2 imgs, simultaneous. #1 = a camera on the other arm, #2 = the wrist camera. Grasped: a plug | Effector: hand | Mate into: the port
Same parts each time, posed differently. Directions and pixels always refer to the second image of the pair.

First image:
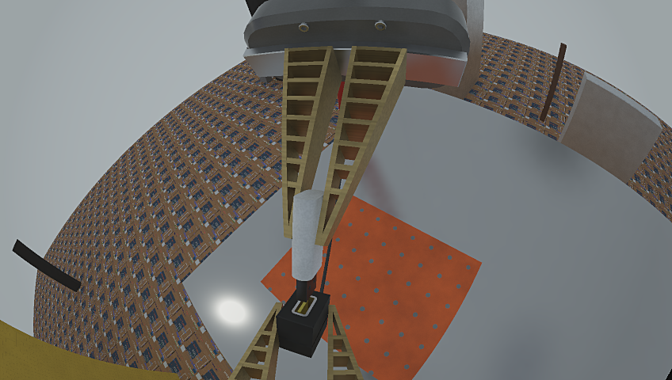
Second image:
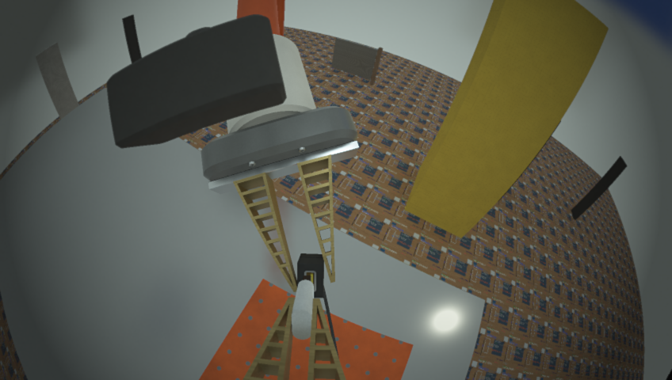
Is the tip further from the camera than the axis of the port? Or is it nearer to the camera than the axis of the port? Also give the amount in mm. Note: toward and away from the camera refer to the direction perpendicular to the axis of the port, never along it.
Nearer, 1.5 mm
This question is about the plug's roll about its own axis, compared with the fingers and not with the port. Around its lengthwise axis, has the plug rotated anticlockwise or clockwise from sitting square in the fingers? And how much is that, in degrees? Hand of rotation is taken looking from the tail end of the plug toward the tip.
0°
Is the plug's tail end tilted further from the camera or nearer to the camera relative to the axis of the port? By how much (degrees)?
Further, 2°
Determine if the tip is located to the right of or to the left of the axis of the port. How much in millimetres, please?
Left, 1.5 mm
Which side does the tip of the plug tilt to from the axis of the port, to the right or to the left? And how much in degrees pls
Left, 2°
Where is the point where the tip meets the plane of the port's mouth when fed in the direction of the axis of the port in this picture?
(308, 278)
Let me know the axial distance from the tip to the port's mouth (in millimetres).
8.5 mm

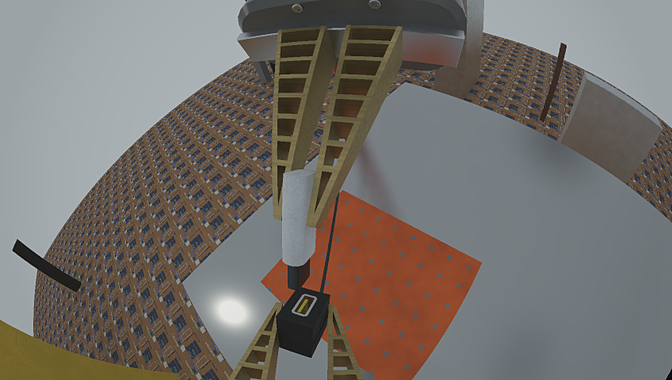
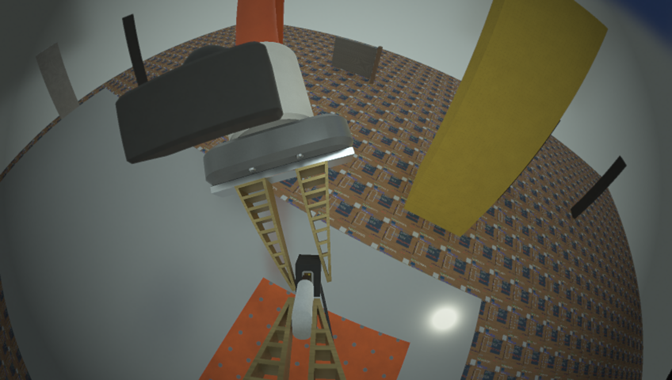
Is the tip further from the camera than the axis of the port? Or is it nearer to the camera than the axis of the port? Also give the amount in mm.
Nearer, 5.7 mm
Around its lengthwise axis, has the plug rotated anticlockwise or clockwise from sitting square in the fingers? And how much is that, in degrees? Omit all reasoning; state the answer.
0°
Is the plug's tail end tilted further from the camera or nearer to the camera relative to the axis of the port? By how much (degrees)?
Further, 2°
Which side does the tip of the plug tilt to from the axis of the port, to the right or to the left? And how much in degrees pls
Left, 2°
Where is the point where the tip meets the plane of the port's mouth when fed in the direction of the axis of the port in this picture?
(308, 273)
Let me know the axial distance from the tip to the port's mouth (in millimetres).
16.8 mm

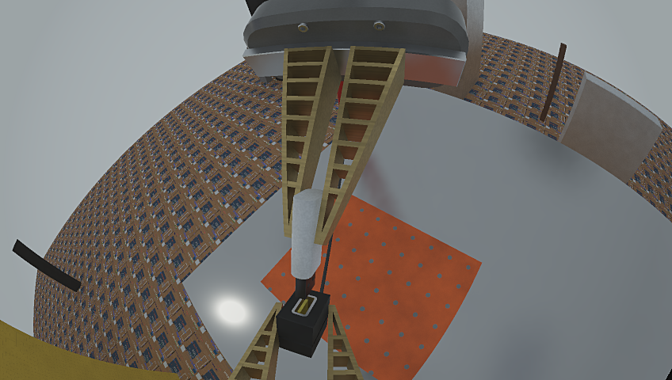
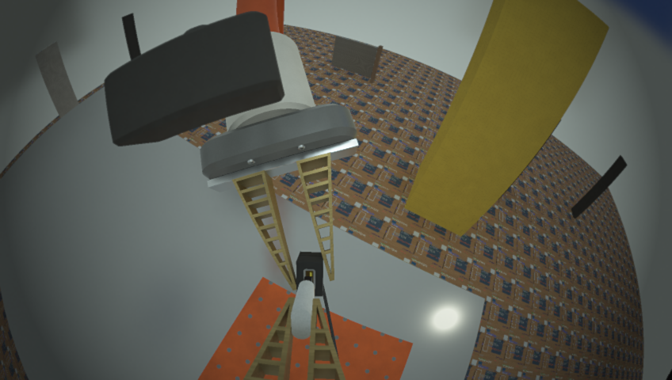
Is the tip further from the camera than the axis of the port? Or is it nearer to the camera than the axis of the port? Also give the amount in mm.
0.0 mm
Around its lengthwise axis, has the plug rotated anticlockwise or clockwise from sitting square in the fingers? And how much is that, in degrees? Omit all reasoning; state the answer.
0°
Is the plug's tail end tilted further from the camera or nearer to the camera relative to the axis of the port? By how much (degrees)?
0°
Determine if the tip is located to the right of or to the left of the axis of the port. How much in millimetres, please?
0.0 mm
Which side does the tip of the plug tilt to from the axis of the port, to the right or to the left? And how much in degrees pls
0°
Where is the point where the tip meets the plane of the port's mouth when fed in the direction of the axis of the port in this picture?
(309, 279)
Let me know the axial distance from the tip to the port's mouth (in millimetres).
8.3 mm
